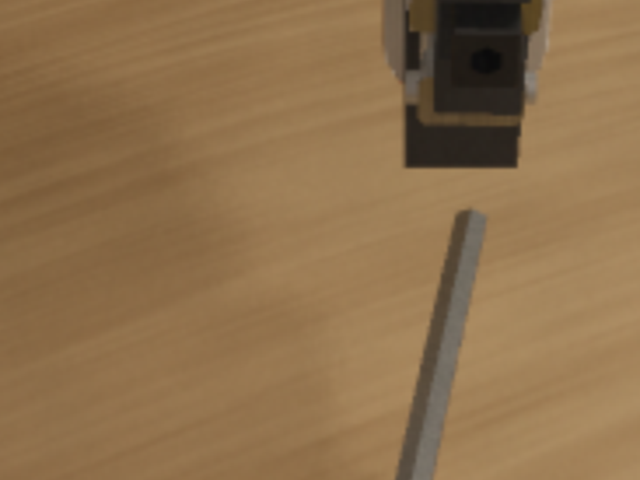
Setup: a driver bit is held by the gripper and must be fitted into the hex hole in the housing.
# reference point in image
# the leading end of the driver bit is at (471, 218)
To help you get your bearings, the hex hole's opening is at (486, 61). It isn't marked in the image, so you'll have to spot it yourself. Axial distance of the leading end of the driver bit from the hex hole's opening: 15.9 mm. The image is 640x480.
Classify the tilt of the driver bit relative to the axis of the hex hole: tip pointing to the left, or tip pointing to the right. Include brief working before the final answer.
Tip at (471, 218)
20 mm back along its center line: (432, 395)
If it were straight, that would be at (475, 384)
The difference has a component of 44.1 px to the left
At about 11.68 px/mm, that's 44.1 / 11.68 = 3.8 mm
Its back end leans asin(3.8 / 20) = 11° that way, so its tip points to the right
So: Right

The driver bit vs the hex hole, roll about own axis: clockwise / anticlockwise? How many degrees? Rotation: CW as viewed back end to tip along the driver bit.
Hard to tell from this view: somewhere between 8 degrees clockwise and 23 degrees anticlockwise. I'd look again from closer, or from another side.

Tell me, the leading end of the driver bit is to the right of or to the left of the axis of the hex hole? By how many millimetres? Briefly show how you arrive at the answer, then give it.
Tip at (471, 218), hex hole at (486, 61)
Gap along the axis ≈ 15.9 mm
Pushed straight in, it lands at (470, 112)
Its miss has a component of 17.6 px to the left
Scale that way ≈ 9.81 px/mm
Offset = 17.6 / 9.81 = 1.8 mm
So: 1.8 mm left

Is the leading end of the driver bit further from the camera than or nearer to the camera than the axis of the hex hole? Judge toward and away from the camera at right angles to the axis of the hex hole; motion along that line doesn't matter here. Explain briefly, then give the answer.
Tip at (471, 218), hex hole at (486, 61)
Gap along the axis ≈ 15.9 mm
Pushed straight in, it lands at (470, 112)
Its miss has a component of 50.9 px further from the camera
Scale that way ≈ 7.52 px/mm
Offset = 50.9 / 7.52 = 6.8 mm
So: Further

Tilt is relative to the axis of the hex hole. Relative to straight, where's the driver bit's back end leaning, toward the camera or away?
It's leaning away from the camera.

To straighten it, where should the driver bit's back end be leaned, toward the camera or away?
It should be leaned toward the camera.

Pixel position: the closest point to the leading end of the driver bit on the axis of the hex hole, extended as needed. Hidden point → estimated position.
(489, 165)
